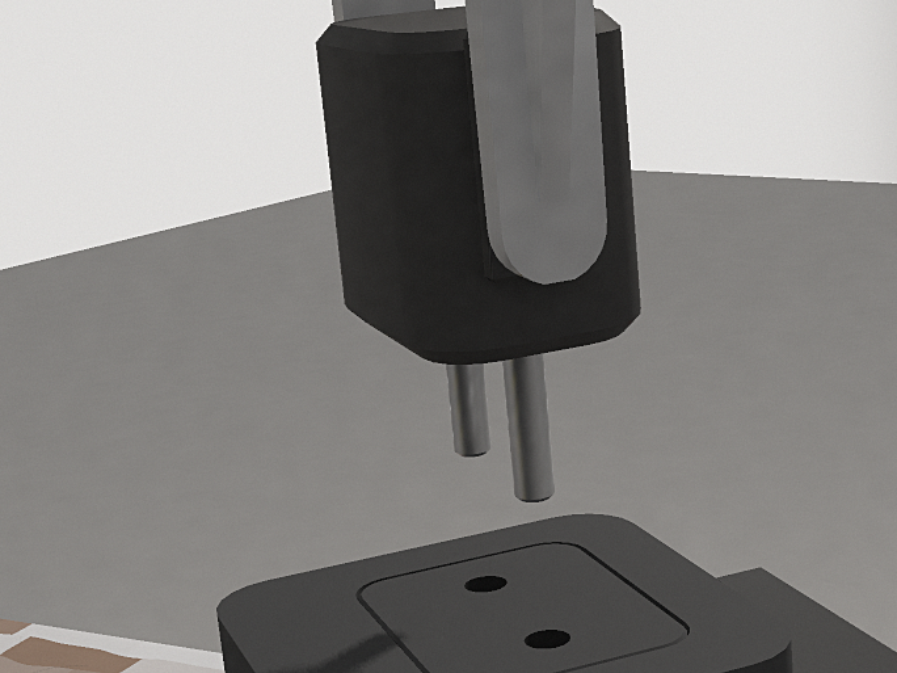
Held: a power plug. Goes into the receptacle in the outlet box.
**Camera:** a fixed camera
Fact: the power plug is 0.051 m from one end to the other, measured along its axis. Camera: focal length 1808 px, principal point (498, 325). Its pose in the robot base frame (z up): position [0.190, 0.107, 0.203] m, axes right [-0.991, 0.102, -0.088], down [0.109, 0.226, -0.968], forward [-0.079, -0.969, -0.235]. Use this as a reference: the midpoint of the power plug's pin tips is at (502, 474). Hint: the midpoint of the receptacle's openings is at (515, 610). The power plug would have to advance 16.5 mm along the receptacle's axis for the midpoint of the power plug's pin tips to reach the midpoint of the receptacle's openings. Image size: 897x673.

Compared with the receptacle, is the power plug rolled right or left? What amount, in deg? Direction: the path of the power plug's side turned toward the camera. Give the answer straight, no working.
0°
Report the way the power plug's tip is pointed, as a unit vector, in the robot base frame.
[0.00, 0.00, -1.00]
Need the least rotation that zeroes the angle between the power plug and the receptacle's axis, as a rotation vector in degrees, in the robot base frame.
[0, 0, 0]
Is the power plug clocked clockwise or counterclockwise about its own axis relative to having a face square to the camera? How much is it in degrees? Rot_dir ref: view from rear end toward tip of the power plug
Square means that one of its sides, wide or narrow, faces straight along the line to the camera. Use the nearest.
Counterclockwise, 20°
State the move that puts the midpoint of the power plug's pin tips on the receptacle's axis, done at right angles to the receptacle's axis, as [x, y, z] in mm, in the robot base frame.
[0.0, 0.0, 0.0]
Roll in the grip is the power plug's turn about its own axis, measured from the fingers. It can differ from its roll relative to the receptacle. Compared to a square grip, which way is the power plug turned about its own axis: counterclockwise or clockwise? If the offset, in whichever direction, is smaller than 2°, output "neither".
neither
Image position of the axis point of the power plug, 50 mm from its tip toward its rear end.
(461, 26)
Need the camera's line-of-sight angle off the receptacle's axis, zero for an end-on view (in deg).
67°
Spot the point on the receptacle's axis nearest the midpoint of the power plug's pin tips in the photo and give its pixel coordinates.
(502, 474)
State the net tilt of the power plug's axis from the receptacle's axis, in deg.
0°
